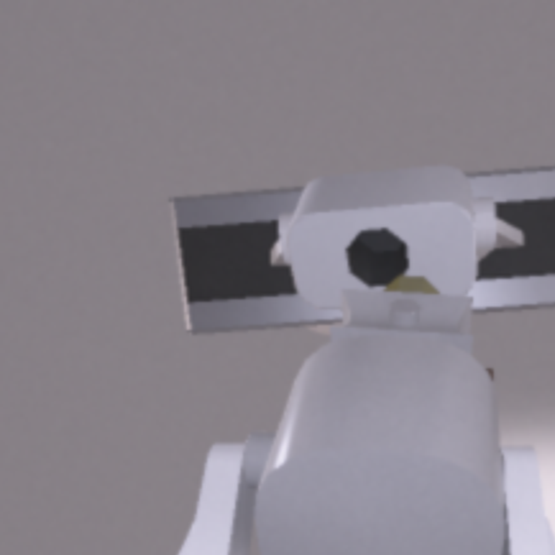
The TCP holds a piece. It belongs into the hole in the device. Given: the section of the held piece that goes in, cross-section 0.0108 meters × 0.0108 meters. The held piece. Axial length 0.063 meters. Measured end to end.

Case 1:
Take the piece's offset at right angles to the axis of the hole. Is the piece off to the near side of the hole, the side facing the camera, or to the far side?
far
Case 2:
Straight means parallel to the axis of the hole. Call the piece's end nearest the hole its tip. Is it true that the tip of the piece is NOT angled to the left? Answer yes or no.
yes
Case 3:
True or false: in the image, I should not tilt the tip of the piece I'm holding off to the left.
False
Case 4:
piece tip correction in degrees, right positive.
-2
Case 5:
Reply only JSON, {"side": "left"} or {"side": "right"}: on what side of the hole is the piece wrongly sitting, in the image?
{"side": "right"}
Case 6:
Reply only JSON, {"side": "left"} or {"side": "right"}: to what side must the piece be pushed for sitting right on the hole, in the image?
{"side": "left"}
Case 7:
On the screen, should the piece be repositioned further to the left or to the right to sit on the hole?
It should be repositioned further to the left.
